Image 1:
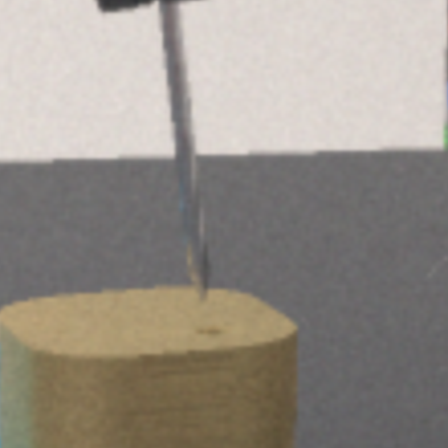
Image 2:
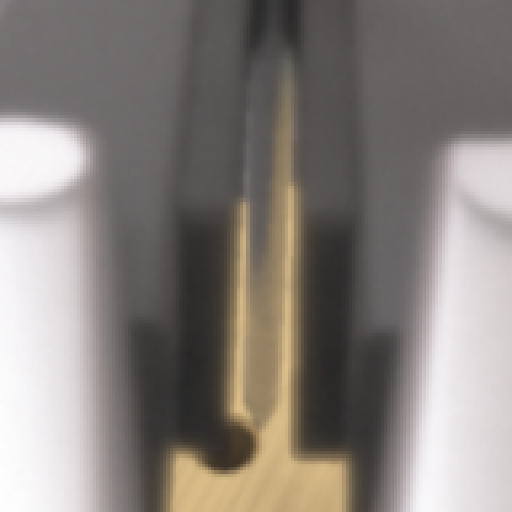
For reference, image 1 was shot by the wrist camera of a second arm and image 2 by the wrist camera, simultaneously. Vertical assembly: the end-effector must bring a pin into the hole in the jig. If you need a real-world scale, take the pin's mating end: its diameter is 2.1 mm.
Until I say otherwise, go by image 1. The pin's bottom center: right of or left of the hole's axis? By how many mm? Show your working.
Bottom at (203, 303), hole at (213, 330)
Gap along the axis ≈ 2.5 mm
Pushed straight in, it lands at (203, 326)
Its miss has a component of 10.5 px left
Scale that way ≈ 9.73 px/mm
Offset = 10.5 / 9.73 = 1.1 mm
Final answer: Left, 1.1 mm
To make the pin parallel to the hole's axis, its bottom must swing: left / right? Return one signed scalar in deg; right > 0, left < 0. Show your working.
Bottom at (203, 303)
20 mm back along its center line: (181, 114)
If it were straight, that would be at (203, 113)
The difference has a component of 21.9 px left
At about 9.88 px/mm, that's 21.9 / 9.88 = 2.2 mm
Its top leans asin(2.2 / 20) = 6° that way, so its bottom points right
Final answer: -6
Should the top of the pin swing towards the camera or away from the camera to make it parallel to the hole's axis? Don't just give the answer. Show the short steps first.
If it were straight, the pin would be seen about 78° from end-on
It's seen about 83° from end-on
Its top leans 83 - 78 = 5° away from the camera, so its bottom points towards the camera
Final answer: Towards
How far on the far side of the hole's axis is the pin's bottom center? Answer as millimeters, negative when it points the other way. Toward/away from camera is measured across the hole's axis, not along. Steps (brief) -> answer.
Image 1: bottom at (203, 303), hole at (213, 330)
Image 2: bottom at (260, 429), hole at (225, 443)
Let g be the gap along the axis, d the offset away from image 1's camera, and s the offset to the right in image 1
s ≈ -1.1 mm
In image 1 it looks 2.9 mm out along the axis: 0.98 g + 0.21 d = 2.9
In image 2 it looks 0.3 mm out along the axis: 0.51 g - 0.71 d - 0.49 s = 0.3
Solving: g = 2.5 mm, d = 2.1 mm
Final answer: 2.1
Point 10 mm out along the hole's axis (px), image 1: (213, 236)
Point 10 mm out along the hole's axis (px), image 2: (200, 351)
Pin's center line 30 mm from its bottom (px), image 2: (272, 88)
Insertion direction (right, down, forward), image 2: [0.17, 0.65, 0.74]
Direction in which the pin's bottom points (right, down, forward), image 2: [0.02, 0.67, 0.74]
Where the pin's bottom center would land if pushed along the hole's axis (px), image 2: (265, 451)
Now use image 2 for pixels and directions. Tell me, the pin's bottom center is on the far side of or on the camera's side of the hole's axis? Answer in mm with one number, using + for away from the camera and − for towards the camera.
-1.1
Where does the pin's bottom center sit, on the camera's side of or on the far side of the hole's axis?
Camera's side
